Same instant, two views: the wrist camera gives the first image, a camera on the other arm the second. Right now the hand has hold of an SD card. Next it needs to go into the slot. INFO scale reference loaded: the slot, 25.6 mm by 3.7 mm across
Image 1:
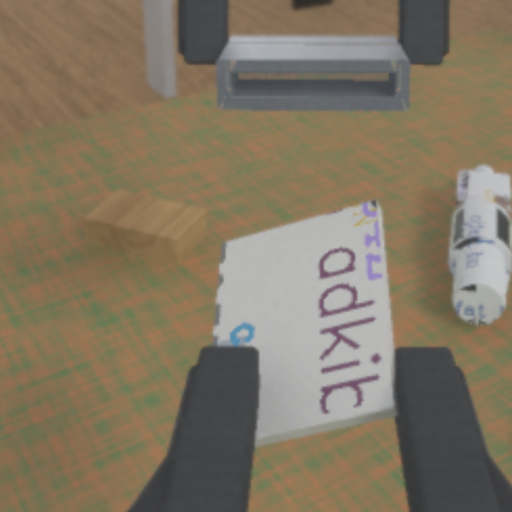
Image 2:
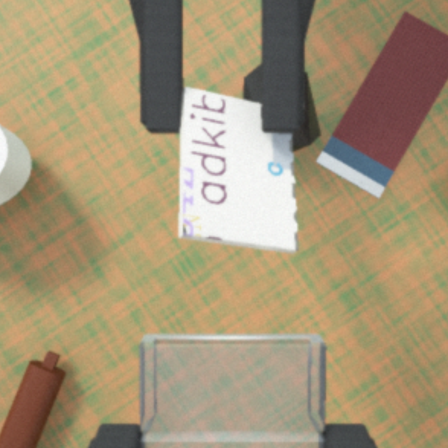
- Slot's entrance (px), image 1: [313, 85]
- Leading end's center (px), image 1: [300, 225]
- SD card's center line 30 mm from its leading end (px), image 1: [299, 417]
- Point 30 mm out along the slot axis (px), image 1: [313, 138]
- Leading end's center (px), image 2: [240, 244]
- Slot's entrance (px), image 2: [232, 340]
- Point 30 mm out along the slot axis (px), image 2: [232, 156]
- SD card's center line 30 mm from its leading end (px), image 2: [237, 109]
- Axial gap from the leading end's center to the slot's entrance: 14.0 mm
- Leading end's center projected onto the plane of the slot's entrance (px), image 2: [240, 317]
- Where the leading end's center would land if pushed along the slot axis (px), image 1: [301, 192]

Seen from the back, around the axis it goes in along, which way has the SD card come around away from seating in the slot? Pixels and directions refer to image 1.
Counterclockwise

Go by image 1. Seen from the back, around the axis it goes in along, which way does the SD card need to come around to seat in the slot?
Clockwise

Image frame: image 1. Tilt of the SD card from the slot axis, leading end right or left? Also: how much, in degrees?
Left, 1°

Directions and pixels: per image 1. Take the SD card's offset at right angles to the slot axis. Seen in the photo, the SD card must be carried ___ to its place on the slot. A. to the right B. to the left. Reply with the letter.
A

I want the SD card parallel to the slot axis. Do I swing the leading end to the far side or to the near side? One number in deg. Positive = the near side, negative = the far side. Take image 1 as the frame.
-27

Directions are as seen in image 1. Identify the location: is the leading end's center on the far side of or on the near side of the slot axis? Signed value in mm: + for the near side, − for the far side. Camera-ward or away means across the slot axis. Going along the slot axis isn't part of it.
-17.7

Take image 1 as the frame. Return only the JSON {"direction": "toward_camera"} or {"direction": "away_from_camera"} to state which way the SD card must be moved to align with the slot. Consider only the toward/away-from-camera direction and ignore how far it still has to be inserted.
{"direction": "toward_camera"}

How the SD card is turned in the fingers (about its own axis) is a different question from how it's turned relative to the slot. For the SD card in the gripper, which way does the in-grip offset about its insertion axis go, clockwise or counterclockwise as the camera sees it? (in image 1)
counterclockwise

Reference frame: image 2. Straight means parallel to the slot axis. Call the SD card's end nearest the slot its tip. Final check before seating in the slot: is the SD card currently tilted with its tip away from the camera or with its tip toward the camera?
It is tilted with its tip 27° toward the camera.

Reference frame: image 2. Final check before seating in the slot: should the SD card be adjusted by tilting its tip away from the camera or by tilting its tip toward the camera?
It should be adjusted by tilting its tip 27° away from the camera.
